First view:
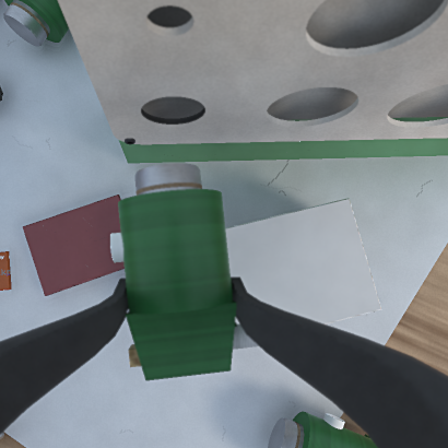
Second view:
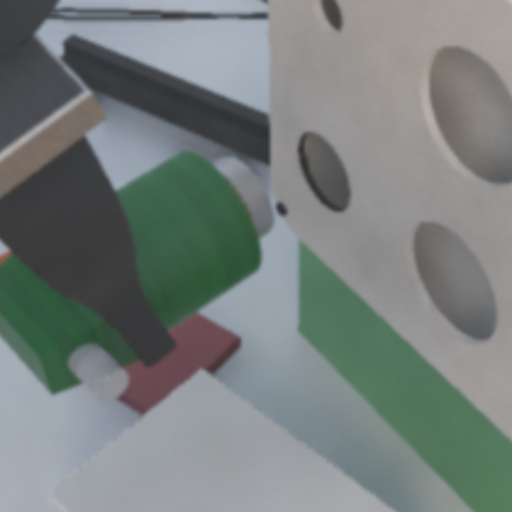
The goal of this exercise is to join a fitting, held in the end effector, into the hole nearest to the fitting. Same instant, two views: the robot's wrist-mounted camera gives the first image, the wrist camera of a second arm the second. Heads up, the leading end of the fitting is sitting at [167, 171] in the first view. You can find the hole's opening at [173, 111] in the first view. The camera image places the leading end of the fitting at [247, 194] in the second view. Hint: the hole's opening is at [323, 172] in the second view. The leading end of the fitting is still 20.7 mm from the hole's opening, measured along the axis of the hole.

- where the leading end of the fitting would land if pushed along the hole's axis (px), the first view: [165, 109]
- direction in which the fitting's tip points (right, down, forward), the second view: [0.76, -0.49, 0.43]
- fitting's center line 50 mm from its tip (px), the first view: [183, 326]
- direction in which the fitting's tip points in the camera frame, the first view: [-0.10, -0.99, 0.02]

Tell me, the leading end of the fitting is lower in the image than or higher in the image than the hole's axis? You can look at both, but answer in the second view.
higher

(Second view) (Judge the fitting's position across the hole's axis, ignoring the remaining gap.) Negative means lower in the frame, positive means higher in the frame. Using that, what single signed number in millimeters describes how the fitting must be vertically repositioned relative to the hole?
-3.2 mm
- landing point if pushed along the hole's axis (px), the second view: [317, 160]
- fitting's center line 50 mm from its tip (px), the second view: [69, 305]
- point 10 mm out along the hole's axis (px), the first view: [174, 140]

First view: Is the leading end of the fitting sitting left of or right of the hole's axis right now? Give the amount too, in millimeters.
left, 2.6 mm
